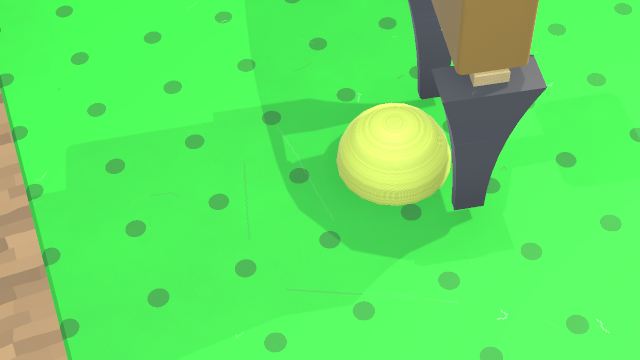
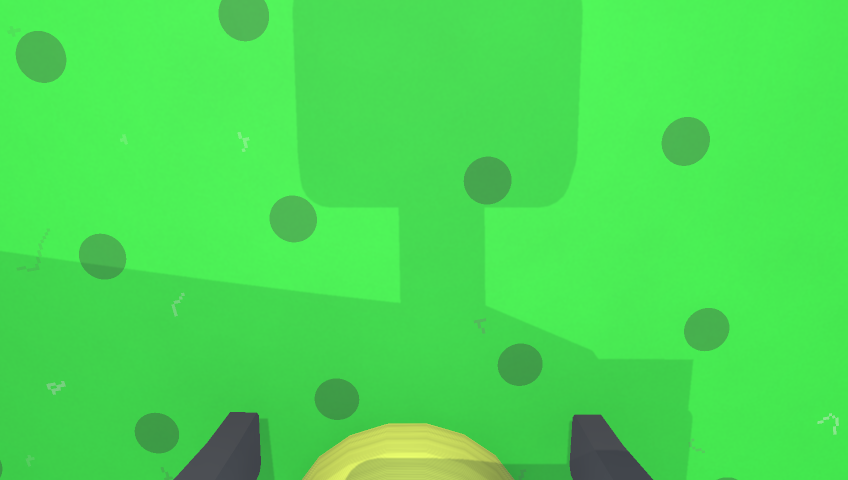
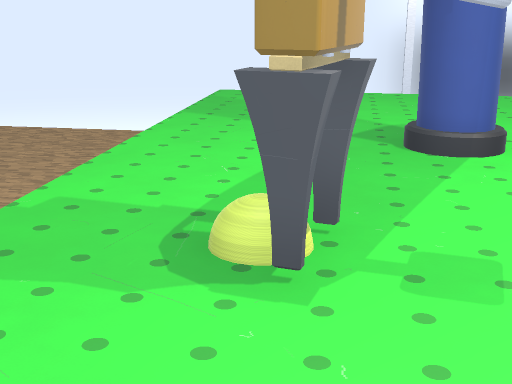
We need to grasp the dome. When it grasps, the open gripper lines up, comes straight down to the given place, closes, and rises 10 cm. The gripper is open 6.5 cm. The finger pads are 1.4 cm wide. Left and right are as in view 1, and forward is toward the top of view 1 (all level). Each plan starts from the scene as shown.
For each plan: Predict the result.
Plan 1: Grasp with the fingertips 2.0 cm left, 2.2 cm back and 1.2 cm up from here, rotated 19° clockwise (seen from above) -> A finger hits the dome on the way in.
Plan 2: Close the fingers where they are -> It slips out as the fingers close.
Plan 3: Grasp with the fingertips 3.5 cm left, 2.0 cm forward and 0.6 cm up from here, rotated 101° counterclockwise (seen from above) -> It slips out as the fingers close.
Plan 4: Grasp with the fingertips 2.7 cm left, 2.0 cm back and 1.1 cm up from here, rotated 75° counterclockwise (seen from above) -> It slips out of the fingers as they lift.
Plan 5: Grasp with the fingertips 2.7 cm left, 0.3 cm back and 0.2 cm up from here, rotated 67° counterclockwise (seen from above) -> It's held firmly, and lifts cleanly.
